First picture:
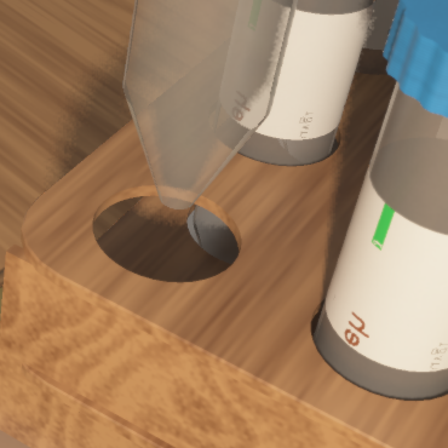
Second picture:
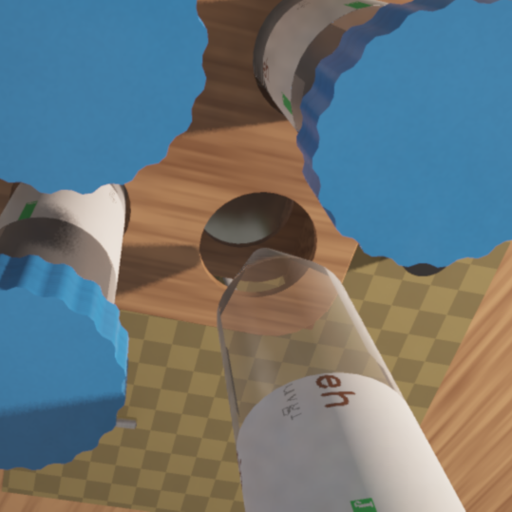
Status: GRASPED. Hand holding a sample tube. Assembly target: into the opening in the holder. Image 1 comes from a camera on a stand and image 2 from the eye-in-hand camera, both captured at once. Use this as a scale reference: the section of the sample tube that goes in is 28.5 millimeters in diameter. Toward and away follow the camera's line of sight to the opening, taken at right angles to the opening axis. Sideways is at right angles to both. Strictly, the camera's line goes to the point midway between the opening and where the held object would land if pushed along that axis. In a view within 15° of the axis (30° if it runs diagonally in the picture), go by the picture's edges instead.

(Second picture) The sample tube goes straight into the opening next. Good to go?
Yes. It's lined up and straight, so slide it straight in.
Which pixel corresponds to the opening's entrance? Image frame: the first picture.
(167, 231)
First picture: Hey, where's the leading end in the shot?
(176, 198)
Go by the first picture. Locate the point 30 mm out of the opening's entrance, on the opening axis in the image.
(190, 112)
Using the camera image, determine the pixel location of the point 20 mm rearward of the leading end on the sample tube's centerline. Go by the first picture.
(192, 117)
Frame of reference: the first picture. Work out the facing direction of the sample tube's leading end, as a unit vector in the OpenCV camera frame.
[-0.09, 0.73, 0.67]
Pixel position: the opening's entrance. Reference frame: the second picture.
(258, 246)
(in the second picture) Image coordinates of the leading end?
(263, 260)
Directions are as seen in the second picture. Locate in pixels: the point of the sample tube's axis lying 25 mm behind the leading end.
(281, 314)
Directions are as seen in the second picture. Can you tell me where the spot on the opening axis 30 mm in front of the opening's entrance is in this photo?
(278, 306)
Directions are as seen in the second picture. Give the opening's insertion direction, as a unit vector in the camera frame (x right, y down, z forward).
[-0.01, -0.43, 0.90]
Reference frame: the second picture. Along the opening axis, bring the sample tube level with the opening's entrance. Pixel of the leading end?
(258, 244)
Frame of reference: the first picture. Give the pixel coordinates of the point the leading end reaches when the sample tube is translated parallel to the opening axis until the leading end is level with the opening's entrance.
(169, 232)
